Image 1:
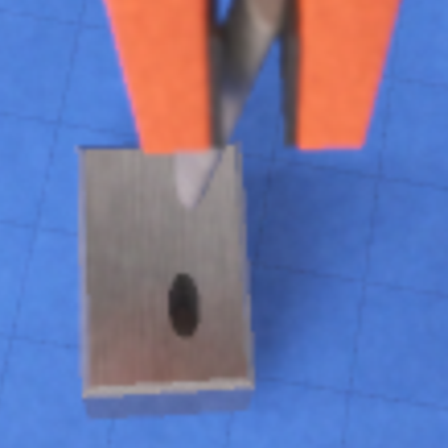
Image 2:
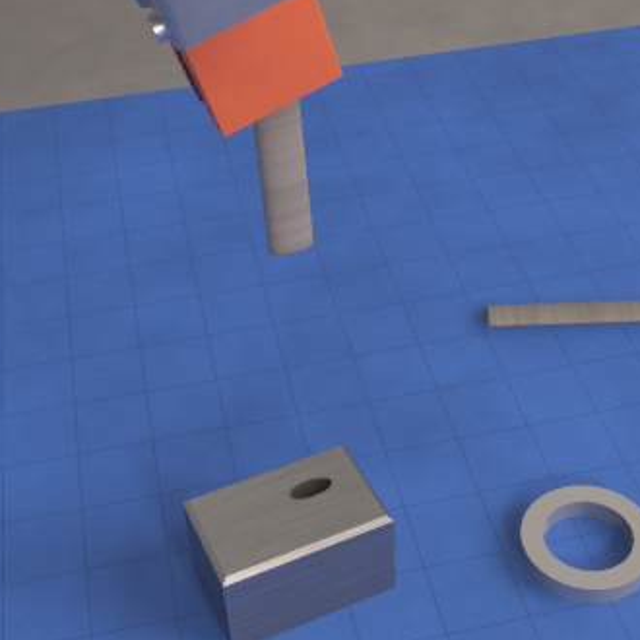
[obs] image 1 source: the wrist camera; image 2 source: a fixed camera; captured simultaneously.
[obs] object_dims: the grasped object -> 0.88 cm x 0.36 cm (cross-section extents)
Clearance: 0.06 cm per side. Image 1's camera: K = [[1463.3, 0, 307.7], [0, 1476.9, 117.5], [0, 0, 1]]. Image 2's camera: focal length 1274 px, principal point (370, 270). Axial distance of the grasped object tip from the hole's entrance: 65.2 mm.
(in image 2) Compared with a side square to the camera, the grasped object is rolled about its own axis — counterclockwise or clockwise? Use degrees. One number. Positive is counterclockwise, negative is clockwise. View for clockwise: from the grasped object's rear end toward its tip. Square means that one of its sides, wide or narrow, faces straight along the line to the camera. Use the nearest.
17
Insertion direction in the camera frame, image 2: [0.03, 0.79, 0.61]
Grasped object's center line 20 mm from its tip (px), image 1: (215, 109)
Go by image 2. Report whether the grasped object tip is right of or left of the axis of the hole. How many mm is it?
0.1 mm right
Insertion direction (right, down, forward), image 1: [-0.09, 0.34, 0.94]
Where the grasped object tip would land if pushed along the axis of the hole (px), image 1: (184, 305)
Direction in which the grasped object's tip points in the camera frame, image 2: [0.06, 0.85, 0.53]
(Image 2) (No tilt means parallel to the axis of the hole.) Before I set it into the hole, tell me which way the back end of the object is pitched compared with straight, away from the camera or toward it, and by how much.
Away from the camera by 6°
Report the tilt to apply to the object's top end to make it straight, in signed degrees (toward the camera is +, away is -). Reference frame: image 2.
+6°
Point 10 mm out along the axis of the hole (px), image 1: (184, 289)
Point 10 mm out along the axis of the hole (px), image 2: (308, 456)
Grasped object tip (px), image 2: (291, 250)
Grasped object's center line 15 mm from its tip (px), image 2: (283, 179)
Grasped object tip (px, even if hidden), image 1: (190, 172)
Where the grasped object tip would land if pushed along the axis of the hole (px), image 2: (310, 488)
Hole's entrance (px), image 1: (184, 305)
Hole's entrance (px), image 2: (310, 488)
